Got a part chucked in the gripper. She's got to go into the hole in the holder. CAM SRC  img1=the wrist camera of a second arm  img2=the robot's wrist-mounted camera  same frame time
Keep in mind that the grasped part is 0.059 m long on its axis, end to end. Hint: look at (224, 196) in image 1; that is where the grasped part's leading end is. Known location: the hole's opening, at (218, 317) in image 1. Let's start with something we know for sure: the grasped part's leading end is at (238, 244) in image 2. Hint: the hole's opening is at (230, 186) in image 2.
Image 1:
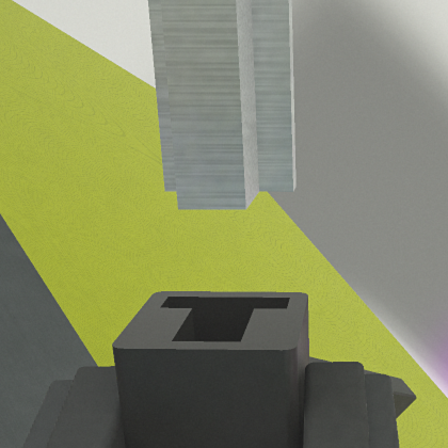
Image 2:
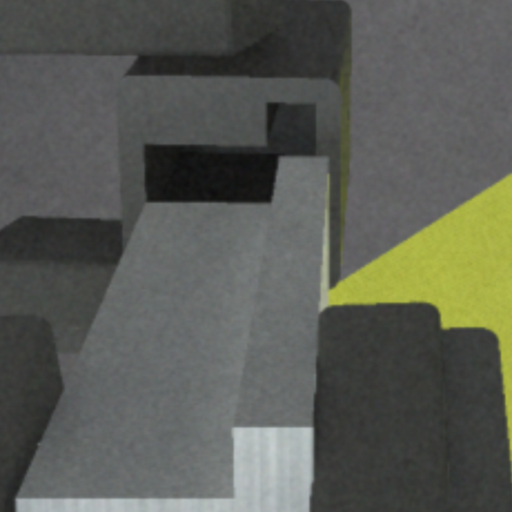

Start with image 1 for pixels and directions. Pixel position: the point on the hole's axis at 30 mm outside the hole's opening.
(200, 61)

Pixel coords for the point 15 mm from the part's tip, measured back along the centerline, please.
(216, 62)

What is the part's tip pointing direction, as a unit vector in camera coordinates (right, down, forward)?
[0.00, 0.92, 0.40]

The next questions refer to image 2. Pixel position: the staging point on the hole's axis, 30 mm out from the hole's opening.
(196, 284)

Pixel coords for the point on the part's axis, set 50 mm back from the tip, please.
(183, 489)

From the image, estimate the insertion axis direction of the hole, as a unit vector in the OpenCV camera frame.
[-0.02, -0.35, 0.94]

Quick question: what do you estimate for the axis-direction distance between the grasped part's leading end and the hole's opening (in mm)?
14.8 mm

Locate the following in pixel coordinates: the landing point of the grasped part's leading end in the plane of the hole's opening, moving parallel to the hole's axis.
(251, 199)

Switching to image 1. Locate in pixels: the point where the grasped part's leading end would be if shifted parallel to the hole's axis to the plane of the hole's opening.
(231, 312)

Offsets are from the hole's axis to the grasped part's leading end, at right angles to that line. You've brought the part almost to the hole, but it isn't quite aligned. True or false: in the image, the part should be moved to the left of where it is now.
True

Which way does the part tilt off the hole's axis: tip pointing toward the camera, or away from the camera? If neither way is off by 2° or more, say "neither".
neither

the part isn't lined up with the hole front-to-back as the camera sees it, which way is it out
back, away from the camera

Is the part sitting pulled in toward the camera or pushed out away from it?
Pushed out away from the camera, 1.7 mm.

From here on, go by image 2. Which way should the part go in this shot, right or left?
It should go left.

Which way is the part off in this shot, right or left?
It's off to the right.

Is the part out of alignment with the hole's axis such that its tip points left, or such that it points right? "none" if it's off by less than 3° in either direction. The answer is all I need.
none
